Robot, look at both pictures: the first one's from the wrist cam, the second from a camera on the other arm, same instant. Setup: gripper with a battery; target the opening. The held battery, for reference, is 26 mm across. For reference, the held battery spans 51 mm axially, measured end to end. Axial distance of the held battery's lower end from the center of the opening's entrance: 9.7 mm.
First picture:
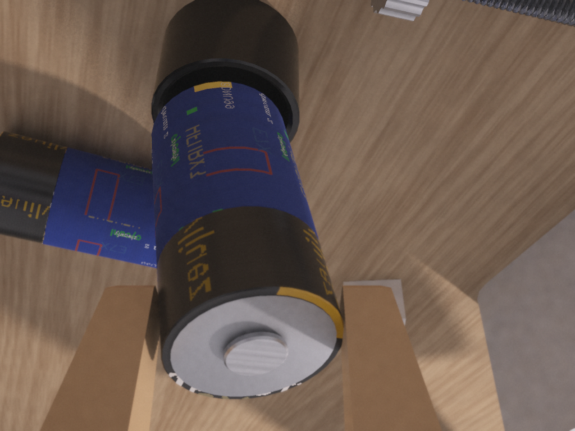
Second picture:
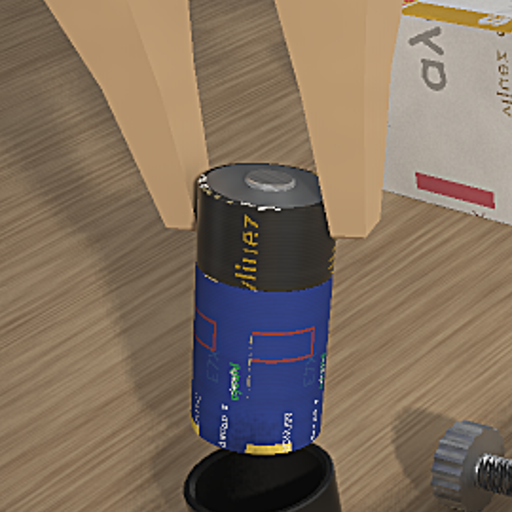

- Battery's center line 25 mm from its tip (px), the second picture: [262, 309]
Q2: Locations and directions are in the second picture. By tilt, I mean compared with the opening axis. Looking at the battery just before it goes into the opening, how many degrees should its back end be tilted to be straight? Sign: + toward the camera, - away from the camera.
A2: +2.2°
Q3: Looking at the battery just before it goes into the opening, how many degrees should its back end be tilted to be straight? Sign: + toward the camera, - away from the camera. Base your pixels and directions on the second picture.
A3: +2.2°
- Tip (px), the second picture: [256, 424]
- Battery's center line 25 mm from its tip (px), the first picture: [234, 227]
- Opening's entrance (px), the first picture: [225, 119]
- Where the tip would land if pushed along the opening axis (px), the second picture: [264, 464]
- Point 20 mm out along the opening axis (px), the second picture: [240, 391]
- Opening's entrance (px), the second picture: [258, 476]
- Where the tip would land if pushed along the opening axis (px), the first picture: [222, 104]
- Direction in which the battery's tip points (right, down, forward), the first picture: [-0.18, -0.68, 0.71]
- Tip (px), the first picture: [219, 138]
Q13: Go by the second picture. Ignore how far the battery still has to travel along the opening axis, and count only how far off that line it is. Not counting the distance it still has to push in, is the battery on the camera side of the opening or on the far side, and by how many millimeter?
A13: On the far side, 3.7 mm.
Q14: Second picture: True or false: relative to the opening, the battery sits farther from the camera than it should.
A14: True
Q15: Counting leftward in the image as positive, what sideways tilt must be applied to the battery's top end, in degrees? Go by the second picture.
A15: 13.1°
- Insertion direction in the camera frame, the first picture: [0.00, -0.79, 0.61]
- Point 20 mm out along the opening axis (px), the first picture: [219, 192]
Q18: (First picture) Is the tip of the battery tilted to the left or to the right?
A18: The tip is tilted to the left.
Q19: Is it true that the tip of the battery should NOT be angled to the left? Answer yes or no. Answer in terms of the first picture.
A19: yes
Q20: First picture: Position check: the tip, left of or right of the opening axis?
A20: Left
